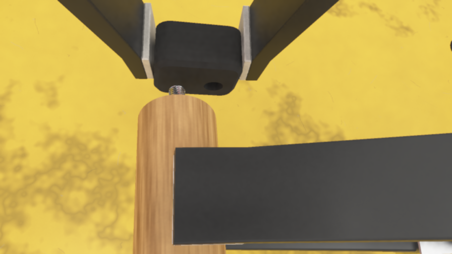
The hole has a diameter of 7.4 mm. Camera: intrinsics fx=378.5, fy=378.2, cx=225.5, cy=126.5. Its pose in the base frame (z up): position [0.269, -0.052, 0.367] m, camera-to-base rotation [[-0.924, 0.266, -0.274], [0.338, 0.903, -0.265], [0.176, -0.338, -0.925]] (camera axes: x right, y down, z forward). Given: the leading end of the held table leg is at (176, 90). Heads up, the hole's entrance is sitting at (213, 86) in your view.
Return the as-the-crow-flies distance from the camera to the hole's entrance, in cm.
14.6 cm

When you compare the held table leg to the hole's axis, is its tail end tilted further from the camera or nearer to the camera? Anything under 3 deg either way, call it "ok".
Nearer

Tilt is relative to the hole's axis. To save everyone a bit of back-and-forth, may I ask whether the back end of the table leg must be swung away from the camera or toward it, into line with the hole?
Away

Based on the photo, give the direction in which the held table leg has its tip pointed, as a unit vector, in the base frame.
[-0.29, -0.89, -0.34]

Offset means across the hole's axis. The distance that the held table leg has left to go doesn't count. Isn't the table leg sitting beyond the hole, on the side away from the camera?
No

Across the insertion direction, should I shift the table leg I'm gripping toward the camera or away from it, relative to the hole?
I should shift it away from the camera.

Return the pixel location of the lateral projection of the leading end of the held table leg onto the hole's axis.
(213, 96)

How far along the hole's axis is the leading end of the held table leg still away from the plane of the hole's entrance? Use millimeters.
4.3 mm

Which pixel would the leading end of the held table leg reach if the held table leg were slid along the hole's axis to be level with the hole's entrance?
(177, 79)

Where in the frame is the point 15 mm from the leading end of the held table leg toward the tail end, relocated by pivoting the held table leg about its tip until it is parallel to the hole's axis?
(176, 129)

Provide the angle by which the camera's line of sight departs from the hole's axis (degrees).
64

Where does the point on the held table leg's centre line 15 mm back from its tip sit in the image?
(177, 121)

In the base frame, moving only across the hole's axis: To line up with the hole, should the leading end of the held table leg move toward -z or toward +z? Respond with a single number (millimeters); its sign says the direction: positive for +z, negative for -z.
-3.9

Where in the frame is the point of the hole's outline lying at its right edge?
(223, 86)

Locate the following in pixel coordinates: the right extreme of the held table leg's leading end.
(184, 90)

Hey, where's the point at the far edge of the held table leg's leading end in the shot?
(177, 96)

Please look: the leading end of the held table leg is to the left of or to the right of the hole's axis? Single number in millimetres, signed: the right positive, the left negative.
-13.6

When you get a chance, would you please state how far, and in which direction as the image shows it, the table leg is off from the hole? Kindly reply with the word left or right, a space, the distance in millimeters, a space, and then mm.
left 13.6 mm

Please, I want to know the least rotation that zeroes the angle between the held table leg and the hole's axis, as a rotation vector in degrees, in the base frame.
[-19, 6, 0]

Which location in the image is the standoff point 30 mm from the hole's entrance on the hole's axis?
(215, 162)

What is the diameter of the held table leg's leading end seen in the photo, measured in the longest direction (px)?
16

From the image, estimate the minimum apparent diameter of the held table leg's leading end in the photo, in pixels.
11

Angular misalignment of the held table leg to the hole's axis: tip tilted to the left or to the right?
Left
